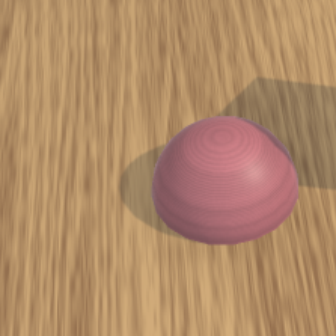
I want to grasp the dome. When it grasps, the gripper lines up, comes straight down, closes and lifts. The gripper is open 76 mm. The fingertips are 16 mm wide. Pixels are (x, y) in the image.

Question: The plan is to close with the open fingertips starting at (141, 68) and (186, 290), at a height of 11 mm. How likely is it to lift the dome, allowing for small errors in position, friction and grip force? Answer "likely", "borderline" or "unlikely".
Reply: unlikely
